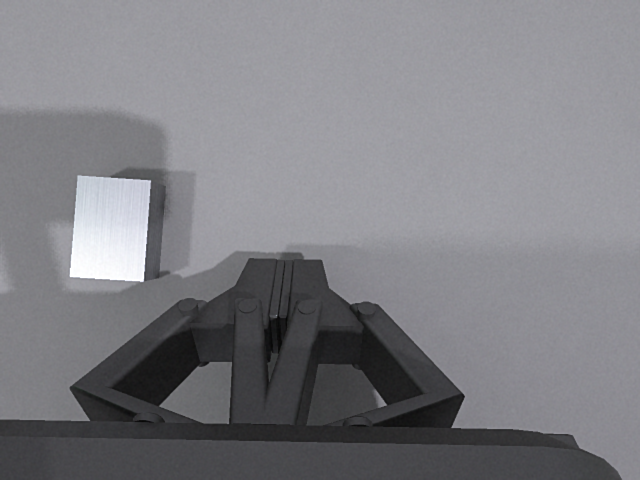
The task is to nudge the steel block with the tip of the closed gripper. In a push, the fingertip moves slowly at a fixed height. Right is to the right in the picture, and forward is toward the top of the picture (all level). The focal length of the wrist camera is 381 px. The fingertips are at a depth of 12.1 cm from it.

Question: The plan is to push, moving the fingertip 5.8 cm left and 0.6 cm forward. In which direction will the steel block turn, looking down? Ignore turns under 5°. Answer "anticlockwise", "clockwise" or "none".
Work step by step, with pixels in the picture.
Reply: The push goes from [286, 278] to [102, 258].
In the picture, it goes mostly left.
The center of mass is at [120, 229].
The push's line passes below the center of mass.
Pushing left, below the center of mass, turns it clockwise.
Answer: clockwise

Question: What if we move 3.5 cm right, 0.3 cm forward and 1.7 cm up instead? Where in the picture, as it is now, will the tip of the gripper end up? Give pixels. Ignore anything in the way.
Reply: [411, 272]

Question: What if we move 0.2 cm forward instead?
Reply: [286, 272]

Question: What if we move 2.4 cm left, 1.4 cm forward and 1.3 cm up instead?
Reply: [197, 232]
